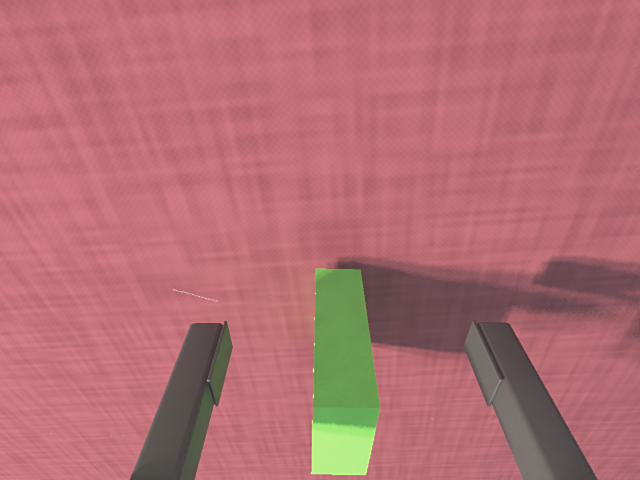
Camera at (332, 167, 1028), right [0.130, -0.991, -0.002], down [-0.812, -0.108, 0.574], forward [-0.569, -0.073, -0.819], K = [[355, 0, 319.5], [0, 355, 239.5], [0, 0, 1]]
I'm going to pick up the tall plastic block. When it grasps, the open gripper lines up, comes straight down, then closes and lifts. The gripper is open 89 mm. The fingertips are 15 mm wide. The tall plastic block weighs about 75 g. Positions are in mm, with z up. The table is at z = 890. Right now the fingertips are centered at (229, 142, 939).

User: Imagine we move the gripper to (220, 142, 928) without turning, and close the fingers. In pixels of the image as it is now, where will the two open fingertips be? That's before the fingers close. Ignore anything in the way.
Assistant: (235, 327) and (450, 327)

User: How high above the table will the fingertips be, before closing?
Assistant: 38 mm

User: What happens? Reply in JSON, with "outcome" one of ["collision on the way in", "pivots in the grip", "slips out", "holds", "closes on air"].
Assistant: {"outcome": "holds"}
